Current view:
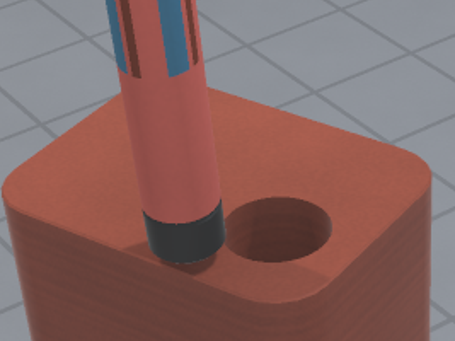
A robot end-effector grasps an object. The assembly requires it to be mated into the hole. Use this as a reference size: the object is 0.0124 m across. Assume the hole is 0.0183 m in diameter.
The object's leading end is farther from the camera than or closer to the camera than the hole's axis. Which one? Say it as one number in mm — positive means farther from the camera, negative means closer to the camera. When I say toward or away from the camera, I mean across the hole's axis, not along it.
-4

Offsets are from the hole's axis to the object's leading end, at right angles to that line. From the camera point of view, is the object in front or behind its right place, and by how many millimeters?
In front, 4 mm

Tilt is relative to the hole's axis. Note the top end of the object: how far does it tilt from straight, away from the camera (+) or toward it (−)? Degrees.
-4°

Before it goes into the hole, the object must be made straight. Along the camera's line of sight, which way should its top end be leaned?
Away from the camera

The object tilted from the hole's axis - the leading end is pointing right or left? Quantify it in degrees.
Right, 2°

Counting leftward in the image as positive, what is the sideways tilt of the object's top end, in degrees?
2°

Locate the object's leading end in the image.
(187, 242)

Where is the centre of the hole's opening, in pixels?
(276, 228)

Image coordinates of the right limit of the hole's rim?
(332, 224)

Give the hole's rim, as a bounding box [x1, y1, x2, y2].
[220, 197, 332, 262]

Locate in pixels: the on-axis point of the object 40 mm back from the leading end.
(154, 23)

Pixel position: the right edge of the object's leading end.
(220, 238)

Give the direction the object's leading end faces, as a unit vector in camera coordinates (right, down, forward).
[0.07, 0.68, 0.73]

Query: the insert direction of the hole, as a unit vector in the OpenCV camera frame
[0.05, 0.74, 0.67]

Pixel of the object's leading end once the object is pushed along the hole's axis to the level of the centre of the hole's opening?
(188, 252)

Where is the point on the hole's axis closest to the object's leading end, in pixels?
(275, 218)

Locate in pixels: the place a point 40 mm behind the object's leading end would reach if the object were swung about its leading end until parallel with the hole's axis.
(161, 11)
